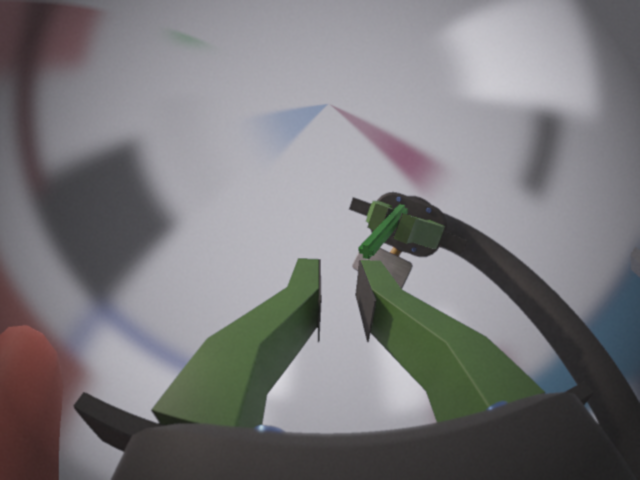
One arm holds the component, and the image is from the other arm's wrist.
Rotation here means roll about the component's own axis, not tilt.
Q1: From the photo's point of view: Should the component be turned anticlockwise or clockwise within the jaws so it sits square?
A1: Clockwise
